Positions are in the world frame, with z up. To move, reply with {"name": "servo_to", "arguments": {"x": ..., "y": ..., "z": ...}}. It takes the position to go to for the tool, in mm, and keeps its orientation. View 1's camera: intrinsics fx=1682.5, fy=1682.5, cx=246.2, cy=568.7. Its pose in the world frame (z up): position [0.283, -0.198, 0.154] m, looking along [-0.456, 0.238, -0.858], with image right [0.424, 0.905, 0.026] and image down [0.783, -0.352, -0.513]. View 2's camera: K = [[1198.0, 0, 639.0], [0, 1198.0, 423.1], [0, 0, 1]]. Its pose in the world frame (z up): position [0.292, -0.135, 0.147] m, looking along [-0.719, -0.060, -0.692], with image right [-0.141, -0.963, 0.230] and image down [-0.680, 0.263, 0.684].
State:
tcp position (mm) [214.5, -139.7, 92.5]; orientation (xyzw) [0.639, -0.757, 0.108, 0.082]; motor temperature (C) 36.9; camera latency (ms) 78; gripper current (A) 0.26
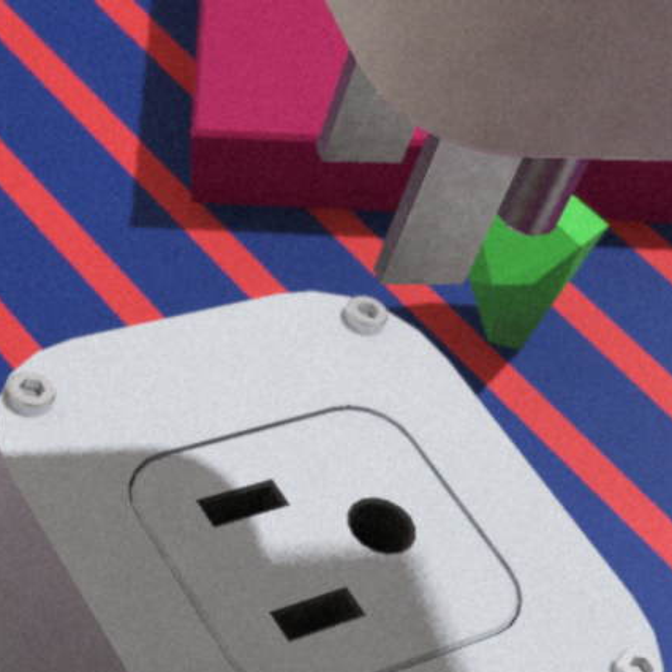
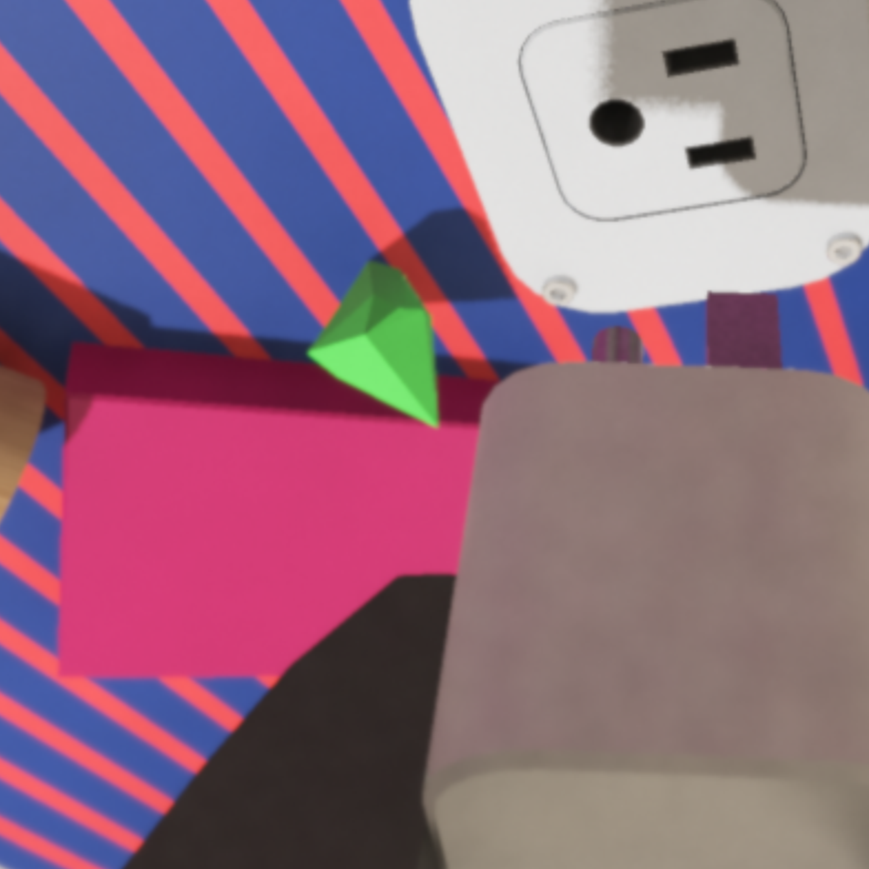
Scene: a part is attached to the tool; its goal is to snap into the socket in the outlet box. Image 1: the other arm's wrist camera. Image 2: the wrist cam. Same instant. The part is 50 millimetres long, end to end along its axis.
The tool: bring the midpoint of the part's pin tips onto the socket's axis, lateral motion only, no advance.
{"name": "servo_to", "arguments": {"x": 215.6, "y": -137.9, "z": 92.0}}

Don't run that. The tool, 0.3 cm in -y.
{"name": "servo_to", "arguments": {"x": 214.5, "y": -142.7, "z": 92.5}}
